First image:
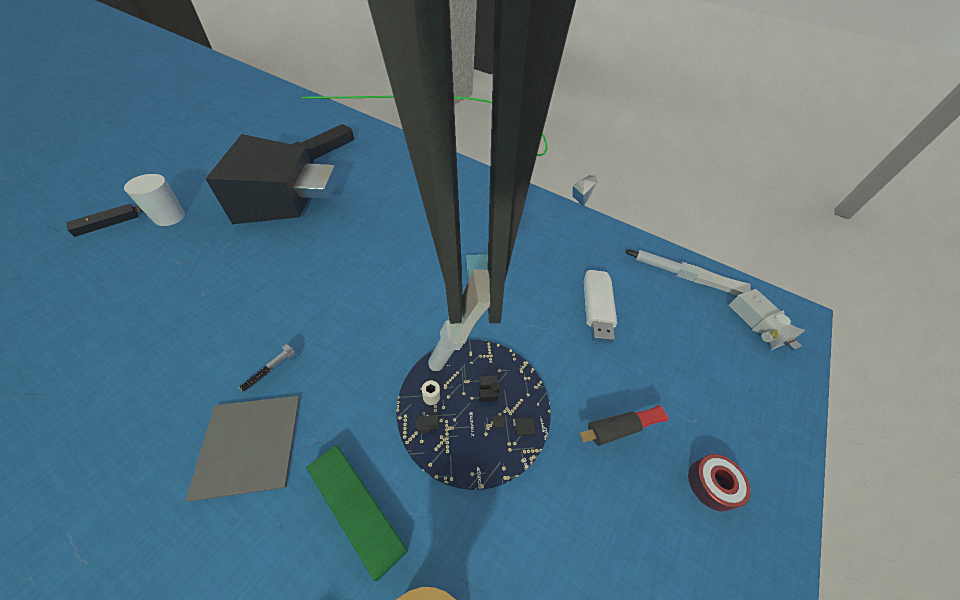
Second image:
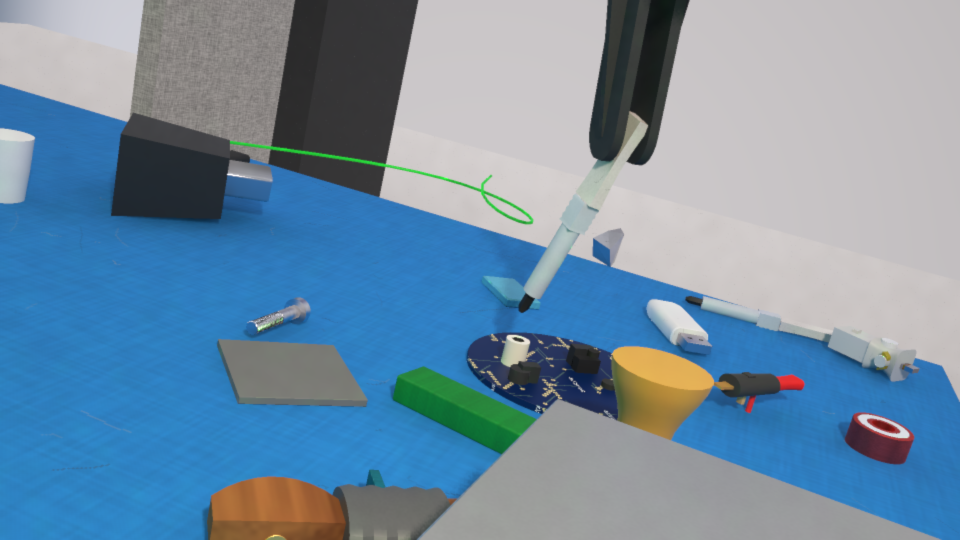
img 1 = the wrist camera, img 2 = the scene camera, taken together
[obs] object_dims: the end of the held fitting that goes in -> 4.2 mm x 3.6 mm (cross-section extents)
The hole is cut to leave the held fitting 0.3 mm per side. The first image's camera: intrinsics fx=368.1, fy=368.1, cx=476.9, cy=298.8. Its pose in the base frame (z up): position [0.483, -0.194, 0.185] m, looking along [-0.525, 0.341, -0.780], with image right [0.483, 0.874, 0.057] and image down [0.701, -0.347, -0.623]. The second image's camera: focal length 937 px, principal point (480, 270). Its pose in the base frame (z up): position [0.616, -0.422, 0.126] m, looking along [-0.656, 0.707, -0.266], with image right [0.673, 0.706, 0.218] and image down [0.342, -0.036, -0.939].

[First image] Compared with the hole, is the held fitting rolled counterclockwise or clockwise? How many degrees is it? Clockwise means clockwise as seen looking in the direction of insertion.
Can't tell exactly from this view: somewhere between 7° clockwise and 24° counterclockwise. A closer look or another angle would help.
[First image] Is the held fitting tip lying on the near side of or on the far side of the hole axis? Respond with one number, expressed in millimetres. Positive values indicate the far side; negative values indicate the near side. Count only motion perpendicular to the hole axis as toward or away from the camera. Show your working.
The first image: tip at (432, 368), hole at (430, 388)
The second image: tip at (520, 311), hole at (518, 339)
Let g be the gap along the axis, d the offset away from the first image's camera, and s the offset to the right in the first image
s ≈ 1.7 mm
In the first image it looks 9.3 mm out along the axis: 0.43 g + 0.91 d - 0.01 s = 9.3
In the second image it looks 10.3 mm out along the axis: 0.95 g + 0.28 d + 0.17 s = 10.3
Solving: g = 8.7 mm, d = 6.1 mm
So: 6.1
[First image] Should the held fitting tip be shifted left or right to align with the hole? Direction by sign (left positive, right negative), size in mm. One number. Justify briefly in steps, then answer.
Tip at (432, 368), hole at (430, 388)
Gap along the axis ≈ 8.8 mm
Pushed straight in, it lands at (433, 377)
Its miss has a component of 3.5 px right
Scale that way ≈ 2.0 px/mm
Offset = 3.5 / 2.0 = 1.8 mm
So: 1.8
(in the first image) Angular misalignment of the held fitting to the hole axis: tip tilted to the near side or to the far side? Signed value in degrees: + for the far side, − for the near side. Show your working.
Tip at (432, 368)
50 mm back along its center line: (456, 329)
If it were straight, that would be at (427, 307)
The difference has a component of 21.2 px to the near side
At about 2.13 px/mm, that's 21.2 / 2.13 = 10.0 mm
Its back end leans asin(10.0 / 50) = 12° that way, so its tip points to the far side
So: 12
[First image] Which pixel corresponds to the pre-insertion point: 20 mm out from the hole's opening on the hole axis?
(428, 369)
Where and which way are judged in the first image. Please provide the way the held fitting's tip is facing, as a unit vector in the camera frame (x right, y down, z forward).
[-0.29, 0.46, 0.84]
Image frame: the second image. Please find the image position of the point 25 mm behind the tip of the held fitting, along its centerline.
(553, 256)
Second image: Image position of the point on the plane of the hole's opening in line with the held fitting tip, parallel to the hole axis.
(515, 333)
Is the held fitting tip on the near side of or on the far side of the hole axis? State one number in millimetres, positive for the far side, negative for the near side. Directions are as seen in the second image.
6.2
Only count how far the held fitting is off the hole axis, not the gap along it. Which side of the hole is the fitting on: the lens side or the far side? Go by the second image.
the far side
